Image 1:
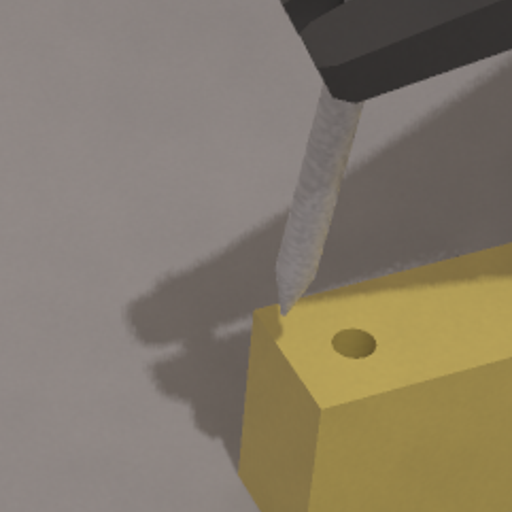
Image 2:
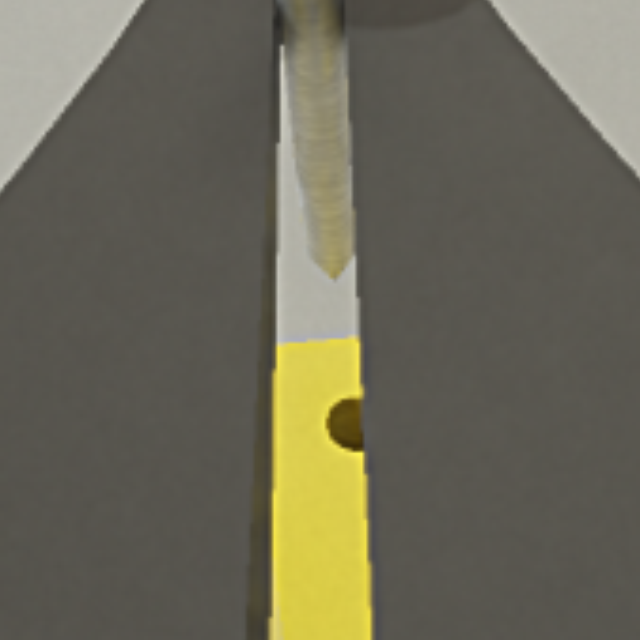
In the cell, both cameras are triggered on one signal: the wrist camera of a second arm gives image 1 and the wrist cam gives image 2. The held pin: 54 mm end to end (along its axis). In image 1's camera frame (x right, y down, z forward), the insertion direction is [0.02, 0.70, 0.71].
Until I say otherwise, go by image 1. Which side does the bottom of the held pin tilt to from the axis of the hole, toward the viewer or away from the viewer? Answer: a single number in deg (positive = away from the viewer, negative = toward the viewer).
+2

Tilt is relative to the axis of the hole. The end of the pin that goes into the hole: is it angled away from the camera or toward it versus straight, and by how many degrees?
Away from the camera, 2°

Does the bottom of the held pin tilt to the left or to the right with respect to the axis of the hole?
left

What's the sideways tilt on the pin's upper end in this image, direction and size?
Right, 7°

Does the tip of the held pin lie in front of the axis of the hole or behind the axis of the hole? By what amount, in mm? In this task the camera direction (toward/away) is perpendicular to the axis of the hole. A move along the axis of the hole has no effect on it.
5 mm in front

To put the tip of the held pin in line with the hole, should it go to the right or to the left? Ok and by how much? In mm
7 mm right

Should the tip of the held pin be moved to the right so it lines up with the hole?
yes
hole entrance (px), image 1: (354, 343)
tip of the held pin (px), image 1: (283, 314)
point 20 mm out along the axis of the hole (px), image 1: (376, 184)
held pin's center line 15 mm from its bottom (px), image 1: (315, 196)
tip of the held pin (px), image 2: (334, 276)
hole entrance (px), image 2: (355, 424)
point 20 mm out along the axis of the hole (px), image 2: (370, 296)
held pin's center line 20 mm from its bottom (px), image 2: (323, 152)
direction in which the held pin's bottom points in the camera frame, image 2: [0.10, 0.51, 0.85]
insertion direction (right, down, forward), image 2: [0.02, 0.59, 0.81]
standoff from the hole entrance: 7 mm
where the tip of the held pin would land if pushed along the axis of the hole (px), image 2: (330, 322)
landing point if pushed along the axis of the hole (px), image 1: (277, 369)

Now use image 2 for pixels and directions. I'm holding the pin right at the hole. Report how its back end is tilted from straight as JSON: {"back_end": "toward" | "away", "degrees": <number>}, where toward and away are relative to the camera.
{"back_end": "toward", "degrees": 6}
